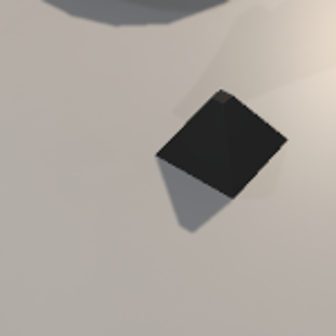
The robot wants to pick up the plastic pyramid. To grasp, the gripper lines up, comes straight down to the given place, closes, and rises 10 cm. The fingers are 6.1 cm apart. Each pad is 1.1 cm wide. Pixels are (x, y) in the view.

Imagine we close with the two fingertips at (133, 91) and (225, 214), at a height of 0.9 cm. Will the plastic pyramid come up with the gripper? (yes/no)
no
